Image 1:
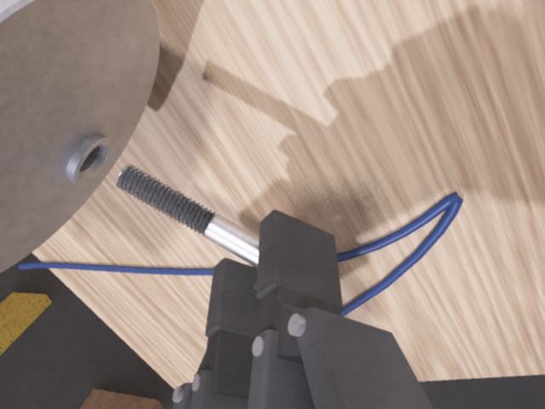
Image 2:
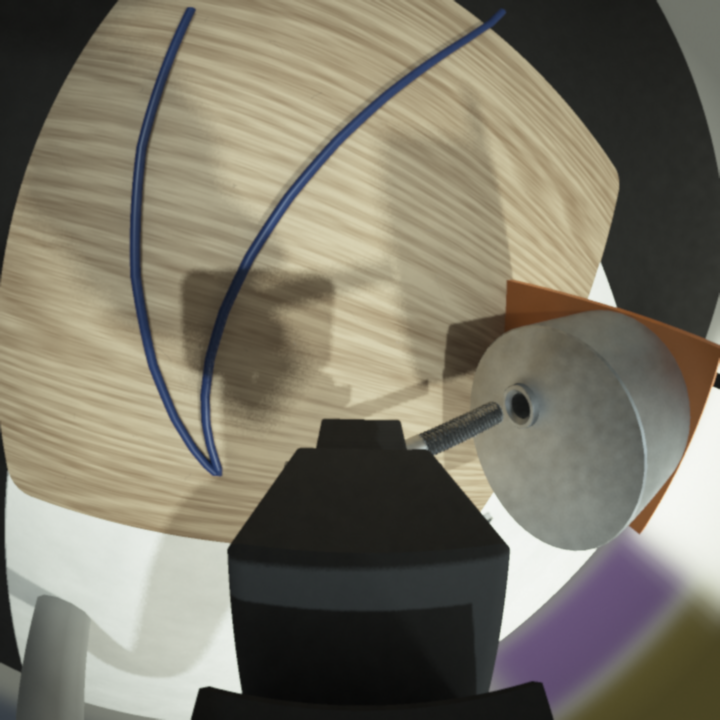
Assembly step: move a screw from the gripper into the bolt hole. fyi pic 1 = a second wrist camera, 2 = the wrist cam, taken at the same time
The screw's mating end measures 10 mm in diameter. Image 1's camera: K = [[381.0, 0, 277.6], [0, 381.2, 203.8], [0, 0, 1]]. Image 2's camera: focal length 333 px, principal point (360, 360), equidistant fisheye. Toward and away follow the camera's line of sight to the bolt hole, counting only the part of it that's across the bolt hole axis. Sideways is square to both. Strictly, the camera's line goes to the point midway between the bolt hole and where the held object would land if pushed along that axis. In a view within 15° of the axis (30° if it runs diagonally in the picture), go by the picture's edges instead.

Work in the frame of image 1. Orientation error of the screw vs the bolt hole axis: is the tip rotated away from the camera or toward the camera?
Away

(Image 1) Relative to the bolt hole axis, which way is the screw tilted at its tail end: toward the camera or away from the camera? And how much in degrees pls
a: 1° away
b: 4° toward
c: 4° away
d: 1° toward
b

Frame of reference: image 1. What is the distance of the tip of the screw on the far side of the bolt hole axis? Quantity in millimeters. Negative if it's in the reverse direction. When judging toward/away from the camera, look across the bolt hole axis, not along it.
2

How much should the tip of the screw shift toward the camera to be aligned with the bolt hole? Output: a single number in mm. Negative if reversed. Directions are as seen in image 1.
2

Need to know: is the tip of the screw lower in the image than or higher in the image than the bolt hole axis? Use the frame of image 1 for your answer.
Higher

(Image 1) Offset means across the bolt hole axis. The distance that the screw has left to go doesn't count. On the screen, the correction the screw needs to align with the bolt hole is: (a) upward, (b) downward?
(b) downward

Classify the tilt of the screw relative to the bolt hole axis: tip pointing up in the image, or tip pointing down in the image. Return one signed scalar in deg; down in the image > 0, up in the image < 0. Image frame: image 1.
2

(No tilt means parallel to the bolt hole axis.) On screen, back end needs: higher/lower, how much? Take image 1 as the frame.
Lower, 2°
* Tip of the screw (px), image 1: (124, 175)
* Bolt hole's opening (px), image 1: (94, 161)
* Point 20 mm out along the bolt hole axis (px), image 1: (144, 193)
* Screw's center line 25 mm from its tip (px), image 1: (186, 211)
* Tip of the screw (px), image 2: (495, 412)
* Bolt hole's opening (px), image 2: (517, 407)
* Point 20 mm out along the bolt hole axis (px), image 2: (480, 422)
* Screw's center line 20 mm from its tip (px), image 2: (455, 431)
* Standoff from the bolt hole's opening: 10 mm
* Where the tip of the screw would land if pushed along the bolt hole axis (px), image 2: (513, 404)
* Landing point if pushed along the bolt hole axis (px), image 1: (98, 159)
